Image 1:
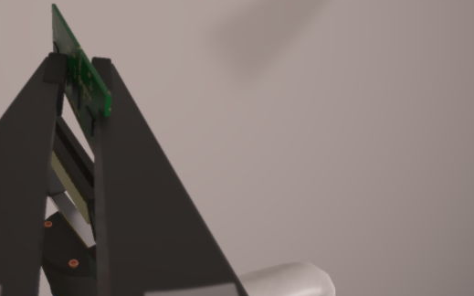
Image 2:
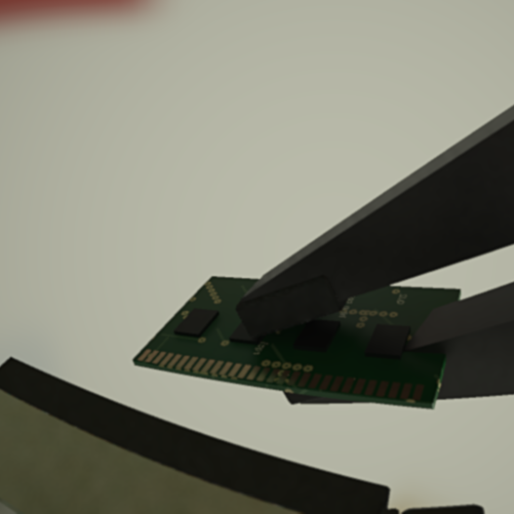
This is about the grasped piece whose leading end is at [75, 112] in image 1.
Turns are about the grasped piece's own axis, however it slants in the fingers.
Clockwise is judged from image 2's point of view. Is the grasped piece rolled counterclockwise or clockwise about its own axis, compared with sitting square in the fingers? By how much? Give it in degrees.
20 deg clockwise

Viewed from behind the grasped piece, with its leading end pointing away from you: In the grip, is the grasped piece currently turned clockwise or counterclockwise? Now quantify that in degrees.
20 deg counterclockwise

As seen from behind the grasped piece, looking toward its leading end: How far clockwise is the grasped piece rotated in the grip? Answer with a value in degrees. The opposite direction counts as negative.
-20

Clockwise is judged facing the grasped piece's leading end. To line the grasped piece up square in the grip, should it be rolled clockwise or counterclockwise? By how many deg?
20 deg counterclockwise
